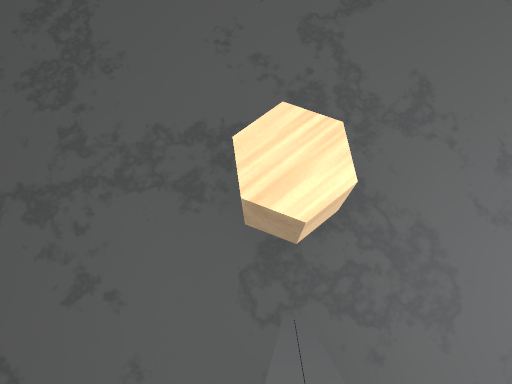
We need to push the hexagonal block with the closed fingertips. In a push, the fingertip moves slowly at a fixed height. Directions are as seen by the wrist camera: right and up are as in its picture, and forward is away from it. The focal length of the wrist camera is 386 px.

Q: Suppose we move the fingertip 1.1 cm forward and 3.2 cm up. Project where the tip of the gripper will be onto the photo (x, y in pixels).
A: (289, 220)

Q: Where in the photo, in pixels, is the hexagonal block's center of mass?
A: (289, 177)

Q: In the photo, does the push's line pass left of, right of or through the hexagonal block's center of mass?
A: Through it

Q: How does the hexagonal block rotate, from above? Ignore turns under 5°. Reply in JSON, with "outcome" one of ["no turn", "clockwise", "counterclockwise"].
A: {"outcome": "no turn"}
